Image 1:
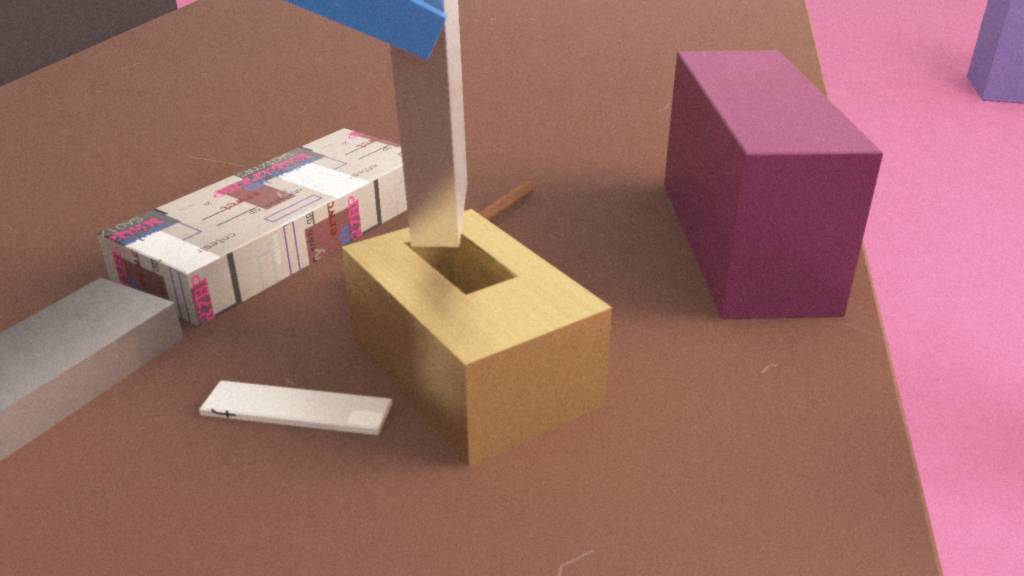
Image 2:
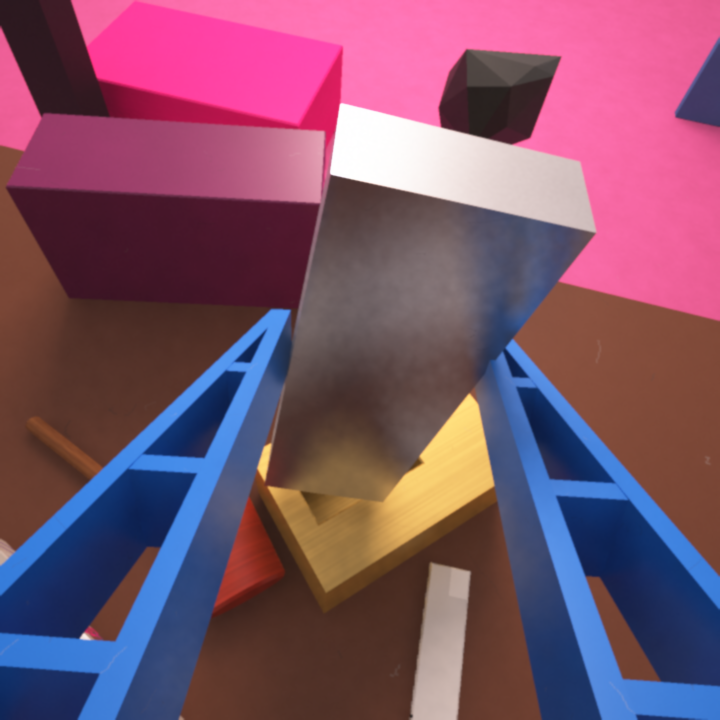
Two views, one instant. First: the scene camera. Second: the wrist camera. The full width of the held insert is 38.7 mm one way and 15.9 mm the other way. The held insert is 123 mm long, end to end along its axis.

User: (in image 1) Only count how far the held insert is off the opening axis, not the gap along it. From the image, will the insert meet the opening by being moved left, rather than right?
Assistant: No
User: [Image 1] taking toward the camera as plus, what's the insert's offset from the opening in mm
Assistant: -11.2 mm
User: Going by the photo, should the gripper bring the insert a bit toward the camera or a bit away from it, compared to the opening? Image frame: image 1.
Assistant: A bit toward the camera, 11.2 mm.
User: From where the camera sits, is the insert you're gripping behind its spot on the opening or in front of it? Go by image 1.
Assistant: Behind
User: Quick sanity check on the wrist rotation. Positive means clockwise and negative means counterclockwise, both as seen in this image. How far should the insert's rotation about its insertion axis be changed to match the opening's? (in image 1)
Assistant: -36°
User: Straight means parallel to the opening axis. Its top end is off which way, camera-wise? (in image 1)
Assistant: Toward the camera.
